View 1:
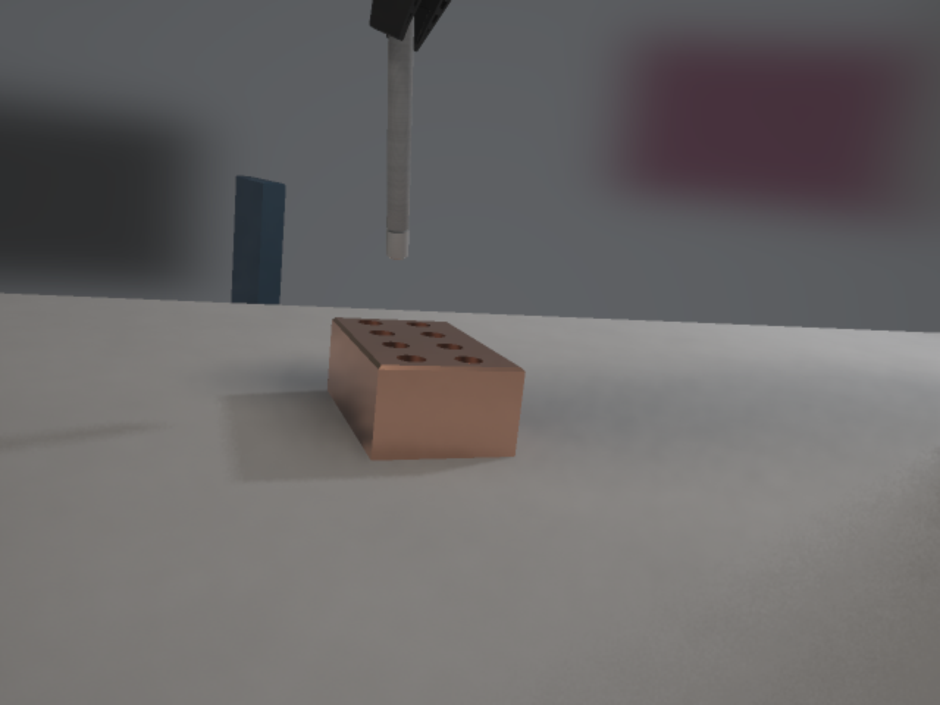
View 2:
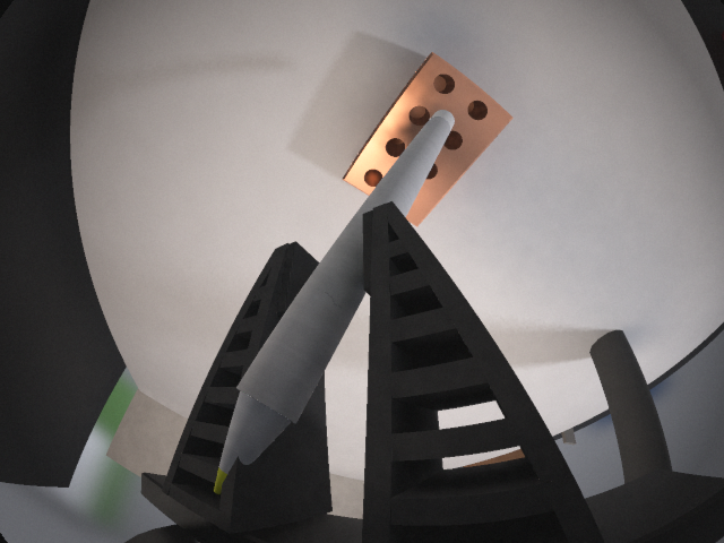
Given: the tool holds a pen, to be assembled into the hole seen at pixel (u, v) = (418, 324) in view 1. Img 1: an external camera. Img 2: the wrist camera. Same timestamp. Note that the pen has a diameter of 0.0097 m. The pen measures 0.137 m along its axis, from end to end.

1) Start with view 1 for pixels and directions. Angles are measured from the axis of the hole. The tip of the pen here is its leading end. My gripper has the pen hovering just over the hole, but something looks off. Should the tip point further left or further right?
Further left.
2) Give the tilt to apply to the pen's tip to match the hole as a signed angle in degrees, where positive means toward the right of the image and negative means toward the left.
-3°
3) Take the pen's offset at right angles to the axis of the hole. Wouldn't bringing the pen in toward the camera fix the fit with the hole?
No
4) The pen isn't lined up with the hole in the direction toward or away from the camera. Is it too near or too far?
Too near
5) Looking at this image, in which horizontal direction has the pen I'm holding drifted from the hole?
To the left.
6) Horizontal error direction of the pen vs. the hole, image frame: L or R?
L
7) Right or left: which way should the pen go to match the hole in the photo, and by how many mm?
Right, 12.3 mm
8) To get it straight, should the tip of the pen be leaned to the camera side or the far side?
Lean it 19° to the camera side.
